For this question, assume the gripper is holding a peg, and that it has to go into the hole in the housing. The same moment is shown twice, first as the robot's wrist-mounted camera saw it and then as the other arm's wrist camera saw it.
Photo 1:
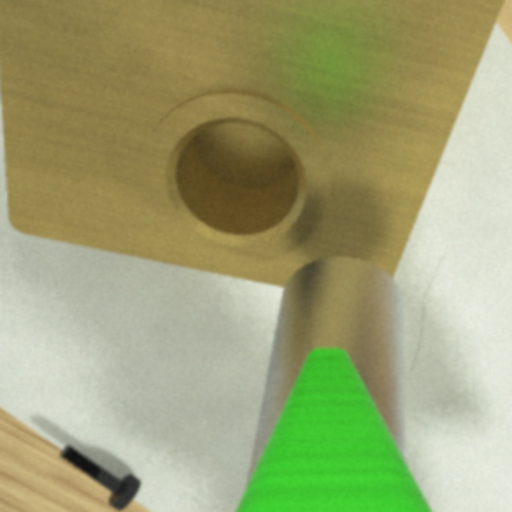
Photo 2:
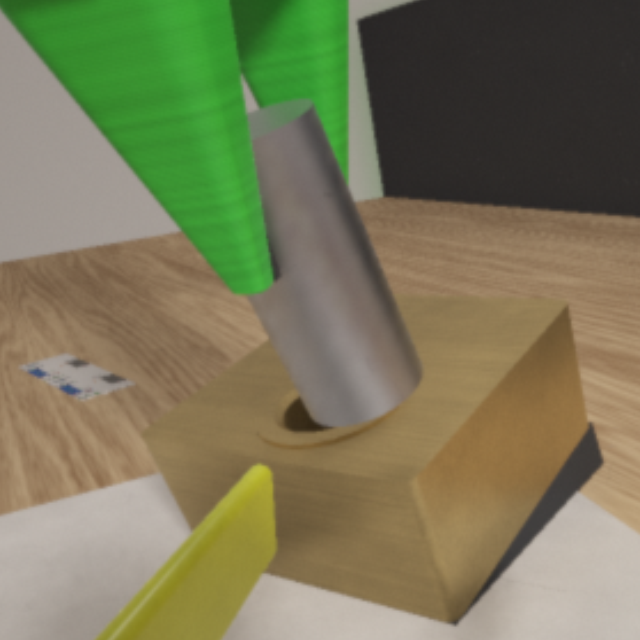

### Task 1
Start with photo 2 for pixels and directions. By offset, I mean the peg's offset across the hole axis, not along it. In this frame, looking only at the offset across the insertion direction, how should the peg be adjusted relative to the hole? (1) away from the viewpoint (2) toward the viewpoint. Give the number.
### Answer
1
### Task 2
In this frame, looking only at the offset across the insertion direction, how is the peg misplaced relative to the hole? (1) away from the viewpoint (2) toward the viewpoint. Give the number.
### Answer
2
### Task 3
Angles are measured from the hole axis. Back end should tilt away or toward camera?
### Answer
away
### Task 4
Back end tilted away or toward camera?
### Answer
toward
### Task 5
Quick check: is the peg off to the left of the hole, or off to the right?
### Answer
It's off to the right.
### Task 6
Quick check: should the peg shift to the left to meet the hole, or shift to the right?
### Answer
It should shift to the left.
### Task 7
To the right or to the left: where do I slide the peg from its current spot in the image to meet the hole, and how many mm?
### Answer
To the left, 9.3 mm
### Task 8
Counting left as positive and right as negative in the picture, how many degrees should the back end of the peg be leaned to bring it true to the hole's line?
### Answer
-6°
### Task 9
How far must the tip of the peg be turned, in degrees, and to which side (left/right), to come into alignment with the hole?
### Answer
6 degrees, left
